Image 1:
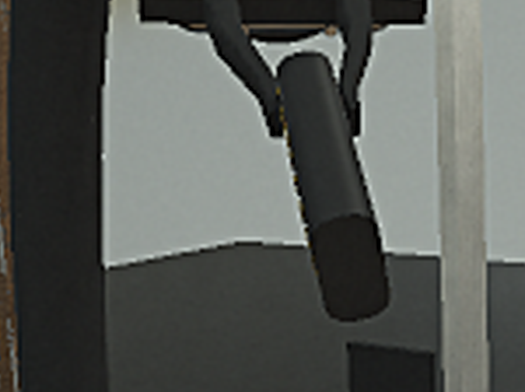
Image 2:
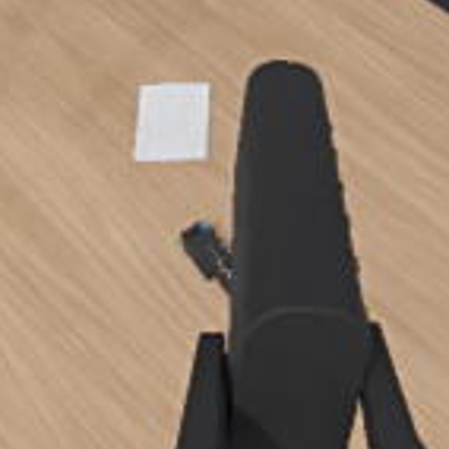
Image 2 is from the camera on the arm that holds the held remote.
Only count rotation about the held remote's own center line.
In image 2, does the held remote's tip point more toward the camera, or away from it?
Away

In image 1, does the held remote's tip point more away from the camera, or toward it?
Toward

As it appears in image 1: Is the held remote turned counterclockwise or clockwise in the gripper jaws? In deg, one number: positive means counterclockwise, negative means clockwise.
11

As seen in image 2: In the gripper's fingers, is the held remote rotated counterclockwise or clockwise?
Clockwise

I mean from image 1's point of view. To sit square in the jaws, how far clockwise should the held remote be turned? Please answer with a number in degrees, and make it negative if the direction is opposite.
11
